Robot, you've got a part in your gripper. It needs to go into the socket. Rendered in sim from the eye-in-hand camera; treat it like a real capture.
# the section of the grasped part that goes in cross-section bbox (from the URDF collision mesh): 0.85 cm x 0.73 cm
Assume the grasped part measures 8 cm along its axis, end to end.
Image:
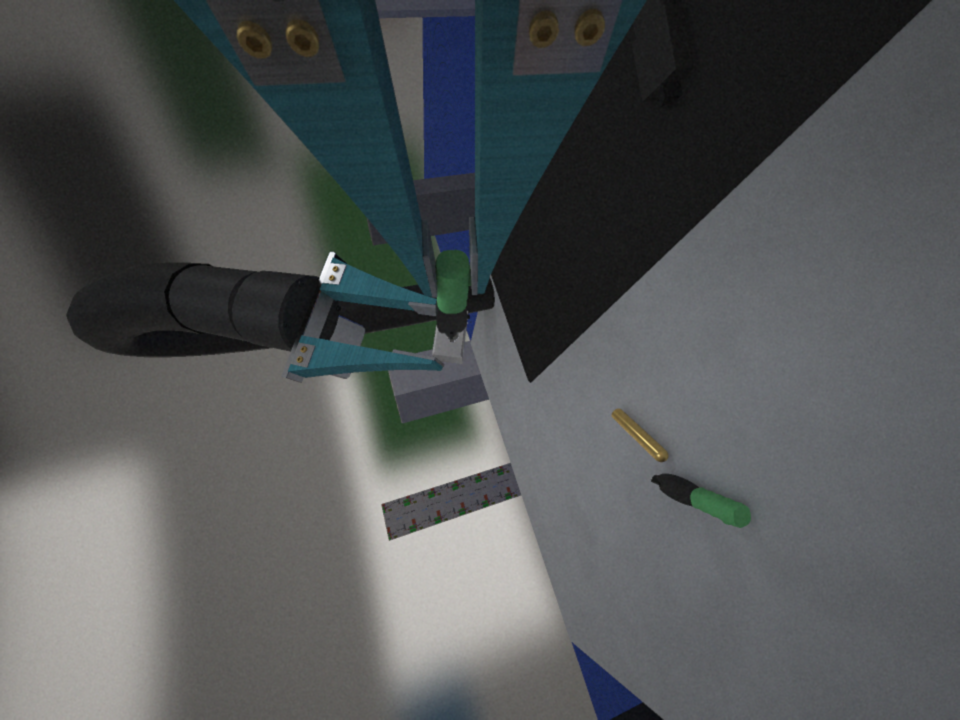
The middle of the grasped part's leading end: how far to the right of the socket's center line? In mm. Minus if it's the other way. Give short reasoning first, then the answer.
Tip at (450, 332), socket at (452, 334)
Gap along the axis ≈ 13.6 mm
Pushed straight in, it lands at (451, 339)
Its miss has a component of 1.9 px to the left
Scale that way ≈ 1.54 px/mm
Offset = 1.9 / 1.54 = 1.2 mm
Final answer: -1.2
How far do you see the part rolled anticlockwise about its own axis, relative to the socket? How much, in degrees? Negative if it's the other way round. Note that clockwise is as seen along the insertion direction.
12
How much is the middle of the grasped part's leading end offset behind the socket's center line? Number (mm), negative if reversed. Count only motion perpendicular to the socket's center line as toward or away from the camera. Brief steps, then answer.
Tip at (450, 332), socket at (452, 334)
Gap along the axis ≈ 13.6 mm
Pushed straight in, it lands at (451, 339)
Its miss has a component of 4.8 px toward the viewer
Scale that way ≈ 1.45 px/mm
Offset = 4.8 / 1.45 = 3.3 mm
Final answer: -3.3
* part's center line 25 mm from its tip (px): (451, 316)
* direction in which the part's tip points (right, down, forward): [-0.09, 0.28, 0.96]
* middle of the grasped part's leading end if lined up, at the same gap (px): (452, 327)
